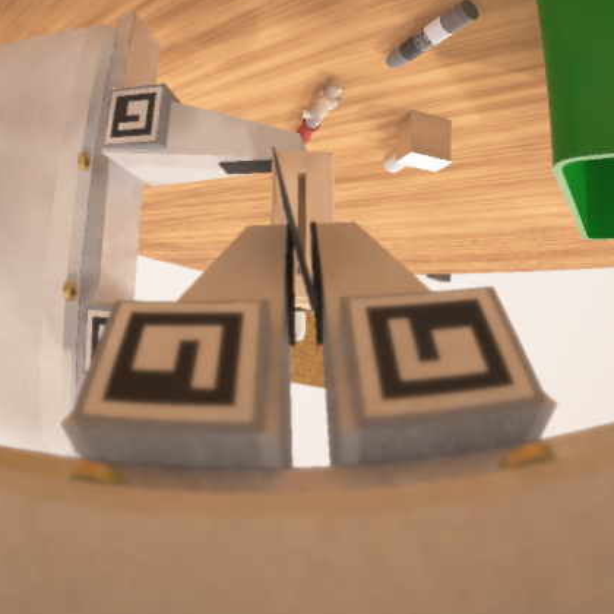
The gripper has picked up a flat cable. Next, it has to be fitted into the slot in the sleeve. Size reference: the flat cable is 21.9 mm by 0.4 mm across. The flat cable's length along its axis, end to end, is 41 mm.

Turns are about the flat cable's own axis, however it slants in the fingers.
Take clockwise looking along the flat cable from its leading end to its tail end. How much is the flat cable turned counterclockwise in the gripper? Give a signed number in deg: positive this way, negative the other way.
-13
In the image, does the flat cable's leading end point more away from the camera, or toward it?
Away
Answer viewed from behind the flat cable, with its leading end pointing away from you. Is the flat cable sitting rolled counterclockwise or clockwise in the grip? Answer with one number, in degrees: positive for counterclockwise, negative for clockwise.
13
